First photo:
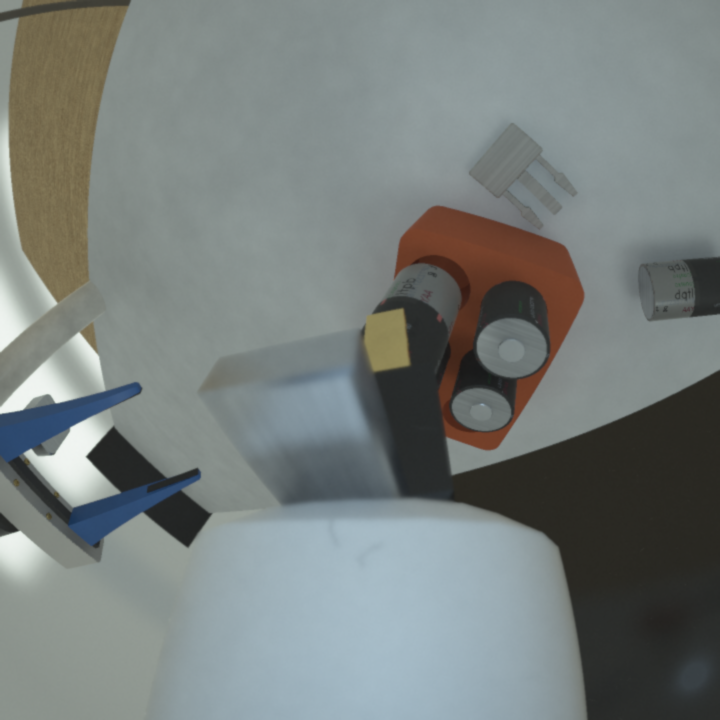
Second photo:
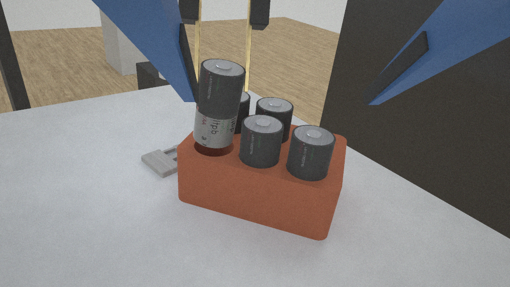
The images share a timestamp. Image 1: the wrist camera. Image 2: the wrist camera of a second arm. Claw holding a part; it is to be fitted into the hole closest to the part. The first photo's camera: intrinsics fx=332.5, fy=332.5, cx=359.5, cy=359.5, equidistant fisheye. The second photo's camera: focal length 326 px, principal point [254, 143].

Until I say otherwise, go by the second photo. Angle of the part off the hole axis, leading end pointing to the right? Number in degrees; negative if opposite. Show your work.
Leading end at [213, 136]
50 mm back along its center line: [221, 81]
If it were straight, that would be at [215, 79]
The difference has a component of 6.7 px to the right
At about 1.35 px/mm, that's 6.7 / 1.35 = 5.0 mm
Its rear end leans asin(5.0 / 50) = 6° that way, so its leading end points to the left
=> -6
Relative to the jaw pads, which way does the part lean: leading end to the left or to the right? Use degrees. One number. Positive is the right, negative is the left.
-6
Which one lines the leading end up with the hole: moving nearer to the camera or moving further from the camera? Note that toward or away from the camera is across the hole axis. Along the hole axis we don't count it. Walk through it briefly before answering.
The second photo: leading end at [213, 136], hole at [214, 145]
The first photo: leading end at [427, 294], hole at [436, 287]
Let g be the gap along the axis, d the offset away from the second photo's camera, and s the offset to the right in the second photo
s ≈ -1.1 mm
In the second photo it looks 7.2 mm out along the axis: 0.85 g + 0.53 d = 7.2
In the first photo it looks -2.5 mm across the axis (right is positive): 0.84 d + 0.54 s = -2.5
Solving: g = 9.9 mm, d = -2.3 mm
=> Further
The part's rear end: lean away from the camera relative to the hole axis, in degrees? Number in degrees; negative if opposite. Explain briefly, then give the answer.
If it were straight, the part would be seen about 60° from end-on
It's seen about 57° from end-on
Its rear end leans 60 - 57 = 3° nearer to the camera, so its leading end points further from the camera
=> -3
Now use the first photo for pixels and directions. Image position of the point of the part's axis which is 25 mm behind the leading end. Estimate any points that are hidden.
[410, 327]
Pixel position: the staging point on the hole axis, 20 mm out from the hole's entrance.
[427, 306]
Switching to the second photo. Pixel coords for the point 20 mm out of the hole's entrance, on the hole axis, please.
[214, 124]
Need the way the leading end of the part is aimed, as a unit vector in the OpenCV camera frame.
[-0.20, 0.82, 0.54]
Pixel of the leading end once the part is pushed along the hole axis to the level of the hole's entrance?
[212, 147]
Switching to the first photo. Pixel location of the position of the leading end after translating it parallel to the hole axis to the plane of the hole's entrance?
[431, 285]
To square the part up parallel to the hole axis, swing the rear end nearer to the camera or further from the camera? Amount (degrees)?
Nearer, 6 deg
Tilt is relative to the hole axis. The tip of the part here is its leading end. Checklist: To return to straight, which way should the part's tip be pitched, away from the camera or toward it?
The tip should be pitched 6° away from the camera.
